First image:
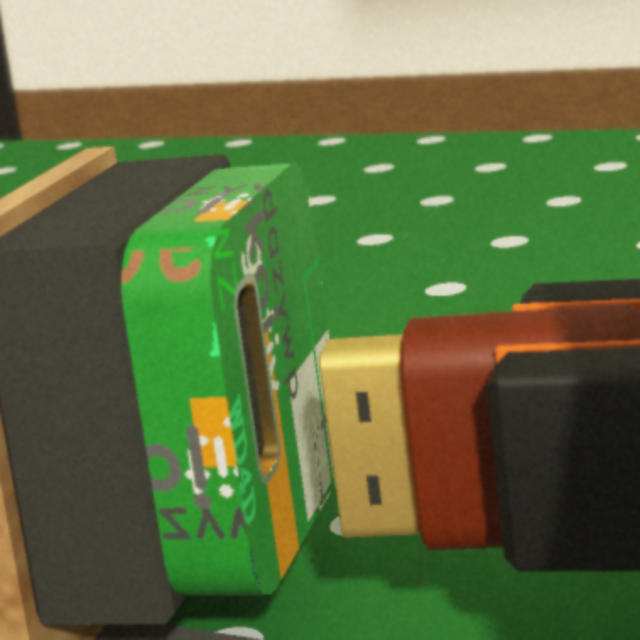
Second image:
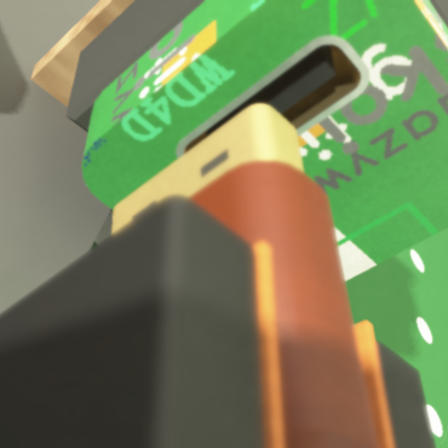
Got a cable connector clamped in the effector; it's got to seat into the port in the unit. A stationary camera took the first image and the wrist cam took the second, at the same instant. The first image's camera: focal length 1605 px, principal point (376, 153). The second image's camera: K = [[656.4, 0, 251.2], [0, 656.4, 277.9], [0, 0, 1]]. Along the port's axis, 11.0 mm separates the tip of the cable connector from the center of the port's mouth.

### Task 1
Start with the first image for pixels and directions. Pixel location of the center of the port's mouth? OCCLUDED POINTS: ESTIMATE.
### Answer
(257, 378)
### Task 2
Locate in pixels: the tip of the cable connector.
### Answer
(335, 438)
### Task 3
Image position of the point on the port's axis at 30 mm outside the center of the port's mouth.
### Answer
(488, 369)
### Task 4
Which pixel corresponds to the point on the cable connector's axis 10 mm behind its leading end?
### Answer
(414, 434)
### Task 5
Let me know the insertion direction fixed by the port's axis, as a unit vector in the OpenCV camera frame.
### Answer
[-0.97, 0.07, 0.24]
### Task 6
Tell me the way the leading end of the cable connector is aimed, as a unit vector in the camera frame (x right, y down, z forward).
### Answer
[-0.98, 0.08, 0.17]
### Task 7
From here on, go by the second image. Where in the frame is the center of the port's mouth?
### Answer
(268, 117)
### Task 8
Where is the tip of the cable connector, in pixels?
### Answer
(200, 175)
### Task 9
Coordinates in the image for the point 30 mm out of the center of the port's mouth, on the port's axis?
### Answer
(284, 306)
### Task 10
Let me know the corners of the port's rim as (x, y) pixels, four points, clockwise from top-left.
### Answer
(176, 151), (331, 36), (368, 80), (217, 184)
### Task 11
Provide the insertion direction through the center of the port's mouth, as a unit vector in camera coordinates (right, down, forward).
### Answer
[-0.04, -0.77, 0.63]
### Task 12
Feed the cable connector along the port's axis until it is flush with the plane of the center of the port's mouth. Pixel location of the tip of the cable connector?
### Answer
(201, 116)
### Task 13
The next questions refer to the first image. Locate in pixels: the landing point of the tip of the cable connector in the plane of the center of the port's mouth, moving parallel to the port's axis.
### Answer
(251, 441)
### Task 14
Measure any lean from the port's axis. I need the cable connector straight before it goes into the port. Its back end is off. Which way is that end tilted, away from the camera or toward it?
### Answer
Away from the camera.
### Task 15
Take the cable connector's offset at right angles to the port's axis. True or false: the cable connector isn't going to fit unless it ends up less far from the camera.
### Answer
False
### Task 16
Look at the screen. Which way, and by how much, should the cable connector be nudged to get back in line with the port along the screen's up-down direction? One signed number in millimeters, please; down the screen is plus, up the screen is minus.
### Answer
-8 mm
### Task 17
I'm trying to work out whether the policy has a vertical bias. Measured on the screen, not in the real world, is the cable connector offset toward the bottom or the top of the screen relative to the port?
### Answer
Bottom
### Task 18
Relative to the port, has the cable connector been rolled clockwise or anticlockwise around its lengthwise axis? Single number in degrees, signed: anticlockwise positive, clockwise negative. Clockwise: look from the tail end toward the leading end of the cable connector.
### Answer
0
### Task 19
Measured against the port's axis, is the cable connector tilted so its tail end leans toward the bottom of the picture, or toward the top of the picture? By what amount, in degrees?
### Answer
1 deg up
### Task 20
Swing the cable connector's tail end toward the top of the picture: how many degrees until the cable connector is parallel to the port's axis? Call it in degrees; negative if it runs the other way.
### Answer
-1
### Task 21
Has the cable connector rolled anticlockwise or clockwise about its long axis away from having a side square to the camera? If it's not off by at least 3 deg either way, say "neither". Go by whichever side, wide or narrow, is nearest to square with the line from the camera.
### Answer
anticlockwise
